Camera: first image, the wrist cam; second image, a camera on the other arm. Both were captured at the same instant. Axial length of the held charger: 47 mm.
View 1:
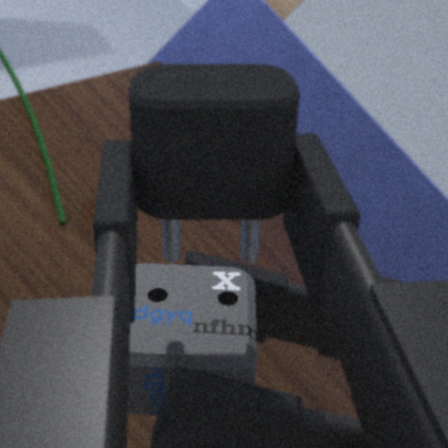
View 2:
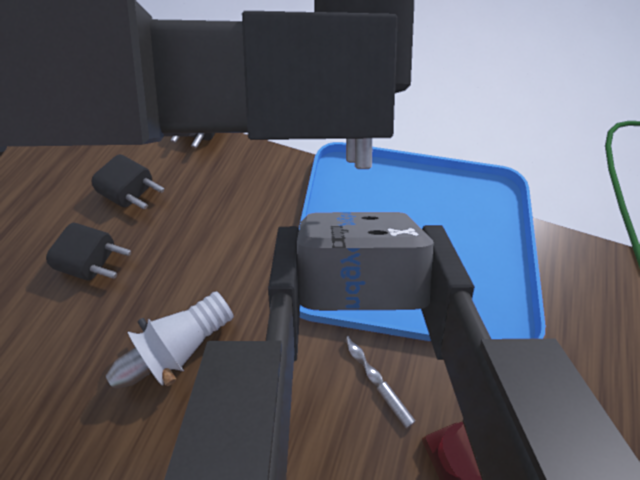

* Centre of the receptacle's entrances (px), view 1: (192,296)
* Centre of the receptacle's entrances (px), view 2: (373,224)
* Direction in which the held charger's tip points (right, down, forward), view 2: [0.01, 0.97, 0.26]

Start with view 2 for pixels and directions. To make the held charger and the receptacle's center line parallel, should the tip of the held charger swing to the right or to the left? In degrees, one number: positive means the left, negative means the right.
0
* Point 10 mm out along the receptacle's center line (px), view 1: (192,267)

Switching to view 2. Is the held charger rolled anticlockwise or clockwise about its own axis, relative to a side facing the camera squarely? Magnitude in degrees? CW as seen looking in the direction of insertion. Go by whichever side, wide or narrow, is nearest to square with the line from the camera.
Anticlockwise, 8 degrees
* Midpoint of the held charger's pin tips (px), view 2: (357,165)
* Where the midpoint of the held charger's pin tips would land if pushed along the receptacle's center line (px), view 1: (209,311)
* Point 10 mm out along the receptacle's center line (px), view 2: (374,191)
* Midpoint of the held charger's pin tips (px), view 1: (210,258)
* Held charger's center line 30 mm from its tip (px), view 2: (359,47)

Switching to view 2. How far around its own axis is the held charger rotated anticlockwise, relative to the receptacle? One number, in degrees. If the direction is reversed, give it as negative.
3
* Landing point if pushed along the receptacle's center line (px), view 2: (356,228)

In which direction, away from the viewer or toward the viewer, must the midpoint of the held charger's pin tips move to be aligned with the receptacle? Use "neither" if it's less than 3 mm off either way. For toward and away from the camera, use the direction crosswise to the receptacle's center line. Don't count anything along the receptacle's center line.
Away

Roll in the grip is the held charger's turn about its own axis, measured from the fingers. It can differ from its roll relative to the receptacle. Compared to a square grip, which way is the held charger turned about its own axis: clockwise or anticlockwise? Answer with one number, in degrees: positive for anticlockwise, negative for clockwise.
-4
